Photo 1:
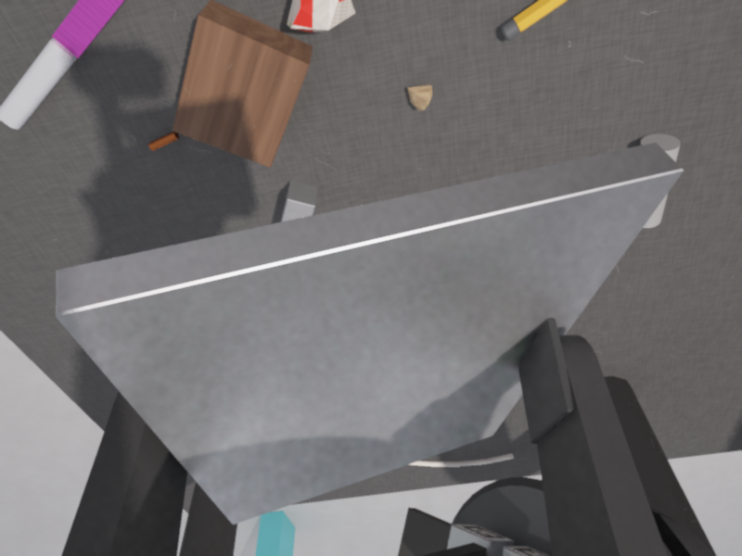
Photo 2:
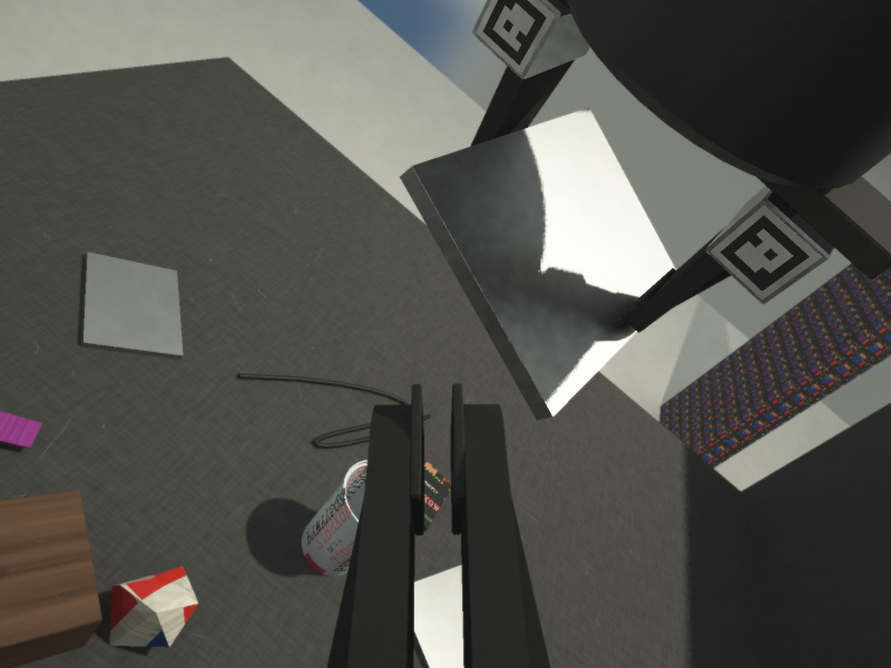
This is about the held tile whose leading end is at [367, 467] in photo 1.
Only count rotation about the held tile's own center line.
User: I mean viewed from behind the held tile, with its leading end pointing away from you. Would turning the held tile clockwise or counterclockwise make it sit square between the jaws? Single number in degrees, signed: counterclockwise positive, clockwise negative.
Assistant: -18
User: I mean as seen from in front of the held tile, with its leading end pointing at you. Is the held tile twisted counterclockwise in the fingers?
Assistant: No
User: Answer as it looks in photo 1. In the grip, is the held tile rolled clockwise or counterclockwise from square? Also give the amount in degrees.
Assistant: Counterclockwise, 18°
